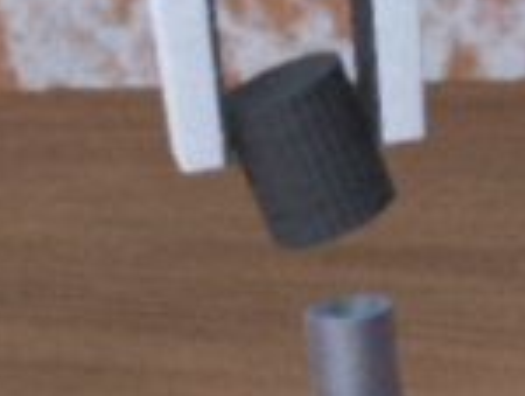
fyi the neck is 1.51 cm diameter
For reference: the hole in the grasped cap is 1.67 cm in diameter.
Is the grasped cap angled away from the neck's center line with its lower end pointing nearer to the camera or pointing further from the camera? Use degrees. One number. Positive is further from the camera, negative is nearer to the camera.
7
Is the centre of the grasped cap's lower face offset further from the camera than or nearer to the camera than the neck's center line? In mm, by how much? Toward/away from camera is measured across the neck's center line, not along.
Unclear from this view: somewhere between 4.0 mm nearer and 6.0 mm further. A closer look or another angle would help.
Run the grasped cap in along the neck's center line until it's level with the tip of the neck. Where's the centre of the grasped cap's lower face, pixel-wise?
x=344, y=304
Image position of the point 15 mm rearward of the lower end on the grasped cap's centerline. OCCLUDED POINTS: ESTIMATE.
x=299, y=135
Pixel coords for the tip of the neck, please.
x=347, y=306
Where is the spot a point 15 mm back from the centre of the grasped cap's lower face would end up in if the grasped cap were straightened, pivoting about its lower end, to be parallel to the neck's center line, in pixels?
x=324, y=126
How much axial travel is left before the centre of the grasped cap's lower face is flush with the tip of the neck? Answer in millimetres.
15.1 mm
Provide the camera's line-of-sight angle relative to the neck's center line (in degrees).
75
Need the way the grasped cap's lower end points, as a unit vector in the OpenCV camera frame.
[0.41, 0.82, 0.40]
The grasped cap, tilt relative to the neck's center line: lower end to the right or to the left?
right
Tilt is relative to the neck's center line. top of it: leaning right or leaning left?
left
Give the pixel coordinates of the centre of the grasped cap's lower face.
x=334, y=216
